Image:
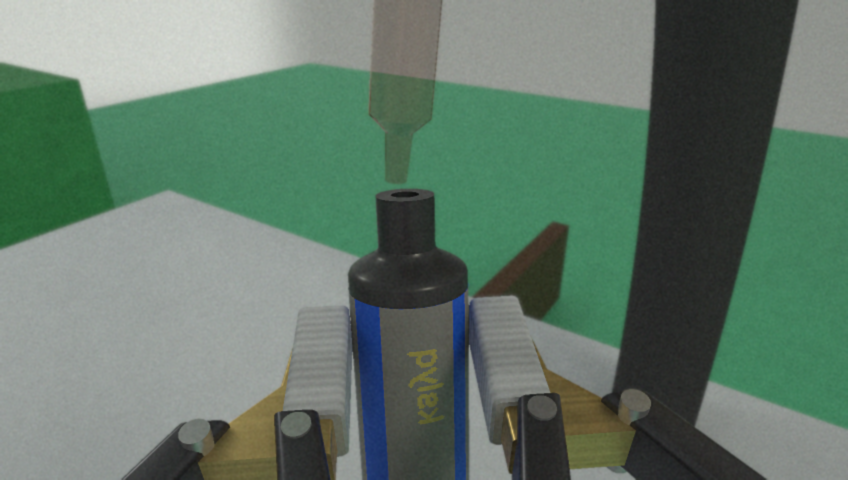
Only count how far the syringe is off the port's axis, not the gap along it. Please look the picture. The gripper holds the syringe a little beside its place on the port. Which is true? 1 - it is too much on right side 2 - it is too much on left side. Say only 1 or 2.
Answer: 2
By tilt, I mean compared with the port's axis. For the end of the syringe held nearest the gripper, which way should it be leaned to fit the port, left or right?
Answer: left
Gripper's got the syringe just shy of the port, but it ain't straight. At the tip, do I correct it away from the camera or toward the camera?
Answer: Toward
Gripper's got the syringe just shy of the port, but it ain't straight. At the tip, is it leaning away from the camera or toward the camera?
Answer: Away
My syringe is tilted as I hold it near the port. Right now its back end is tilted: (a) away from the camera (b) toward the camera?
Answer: b
